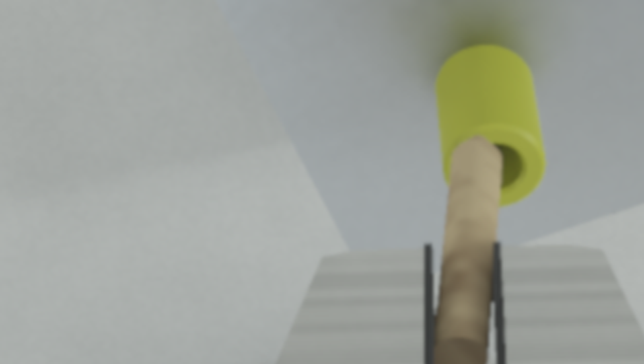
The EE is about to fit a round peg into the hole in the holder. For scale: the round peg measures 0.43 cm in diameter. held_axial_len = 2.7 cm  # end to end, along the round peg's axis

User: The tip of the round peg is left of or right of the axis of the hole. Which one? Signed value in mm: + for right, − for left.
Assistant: -1.1
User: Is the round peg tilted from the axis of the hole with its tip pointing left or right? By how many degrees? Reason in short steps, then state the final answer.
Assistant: Tip at (478,141)
20 mm back along its center line: (465,298)
If it were straight, that would be at (495,288)
The difference has a component of 31.8 px left
At about 12.91 px/mm, that's 31.8 / 12.91 = 2.5 mm
Its rear end leans asin(2.5 / 20) = 7° that way, so its tip points right
=> Right, 7°
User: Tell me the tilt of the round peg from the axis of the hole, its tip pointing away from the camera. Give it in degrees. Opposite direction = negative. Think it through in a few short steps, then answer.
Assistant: Tip at (478,141)
20 mm back along its center line: (465,298)
If it were straight, that would be at (495,288)
The difference has a component of 7.0 px away from the camera
At about 9.96 px/mm, that's 7.0 / 9.96 = 0.7 mm
Its rear end leans asin(0.7 / 20) = 2° that way, so its tip points toward the camera
=> -2
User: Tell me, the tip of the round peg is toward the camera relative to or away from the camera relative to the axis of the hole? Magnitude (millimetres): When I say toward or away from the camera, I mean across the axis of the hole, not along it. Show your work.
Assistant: Tip at (478,141), hole at (494,169)
Gap along the axis ≈ 1.3 mm
Pushed straight in, it lands at (477,132)
Its miss has a component of 38.4 px toward the camera
Scale that way ≈ 9.41 px/mm
Offset = 38.4 / 9.41 = 4.1 mm
=> Toward, 4.1 mm
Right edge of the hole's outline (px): (523,165)
